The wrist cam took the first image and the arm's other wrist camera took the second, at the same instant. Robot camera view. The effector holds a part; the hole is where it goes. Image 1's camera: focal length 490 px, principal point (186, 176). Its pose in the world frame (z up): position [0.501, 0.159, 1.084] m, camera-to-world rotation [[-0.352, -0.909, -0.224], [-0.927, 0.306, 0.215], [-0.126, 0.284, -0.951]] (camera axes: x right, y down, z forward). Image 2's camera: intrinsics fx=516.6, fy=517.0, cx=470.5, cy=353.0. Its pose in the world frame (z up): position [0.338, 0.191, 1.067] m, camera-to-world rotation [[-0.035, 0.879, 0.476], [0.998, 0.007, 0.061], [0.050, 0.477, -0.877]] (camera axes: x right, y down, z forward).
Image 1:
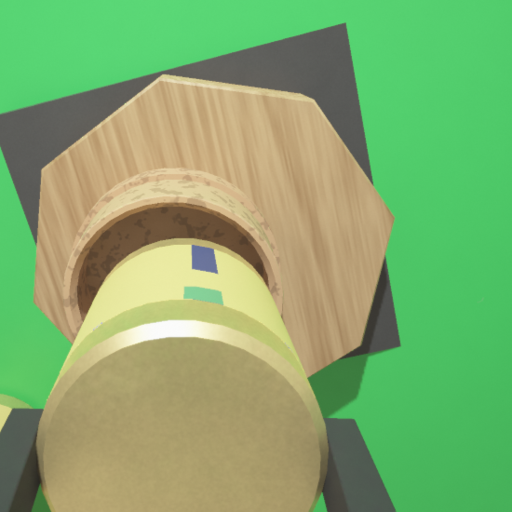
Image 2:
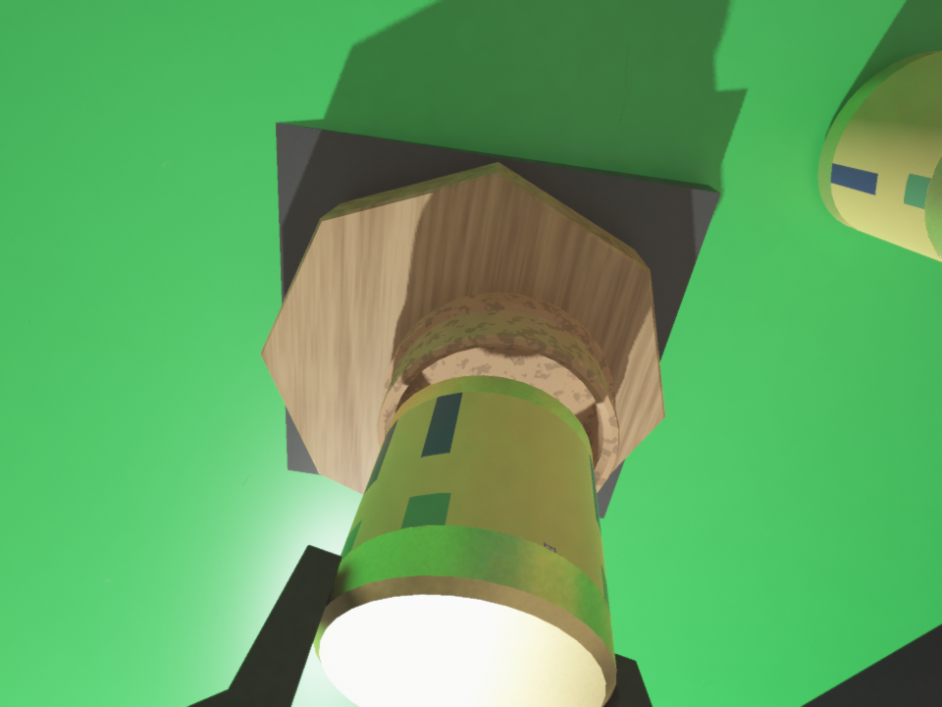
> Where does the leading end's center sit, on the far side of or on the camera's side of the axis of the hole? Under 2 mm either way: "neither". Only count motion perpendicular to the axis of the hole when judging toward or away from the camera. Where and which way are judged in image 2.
Camera's side

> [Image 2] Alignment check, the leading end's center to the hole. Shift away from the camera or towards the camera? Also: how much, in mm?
3.9 mm away

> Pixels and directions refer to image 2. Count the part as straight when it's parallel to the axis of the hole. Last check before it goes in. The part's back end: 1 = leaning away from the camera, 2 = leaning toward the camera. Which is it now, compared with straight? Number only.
1

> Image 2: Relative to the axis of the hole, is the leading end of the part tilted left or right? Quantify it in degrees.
3° right

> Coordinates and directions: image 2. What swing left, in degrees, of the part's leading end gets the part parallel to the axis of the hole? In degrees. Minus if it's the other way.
3
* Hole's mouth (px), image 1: (172, 301)
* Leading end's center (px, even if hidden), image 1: (184, 325)
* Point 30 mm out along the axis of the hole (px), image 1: (168, 359)
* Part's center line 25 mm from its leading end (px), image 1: (183, 370)
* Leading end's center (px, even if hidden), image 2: (487, 454)
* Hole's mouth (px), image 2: (496, 444)
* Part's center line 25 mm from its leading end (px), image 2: (477, 530)
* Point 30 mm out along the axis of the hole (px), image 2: (493, 522)
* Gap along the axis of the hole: 9.4 mm
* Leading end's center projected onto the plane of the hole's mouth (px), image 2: (488, 433)
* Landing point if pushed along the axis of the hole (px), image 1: (184, 308)

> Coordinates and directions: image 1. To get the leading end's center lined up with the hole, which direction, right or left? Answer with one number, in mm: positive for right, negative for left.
-3.8

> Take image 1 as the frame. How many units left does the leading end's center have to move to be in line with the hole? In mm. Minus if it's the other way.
3.8
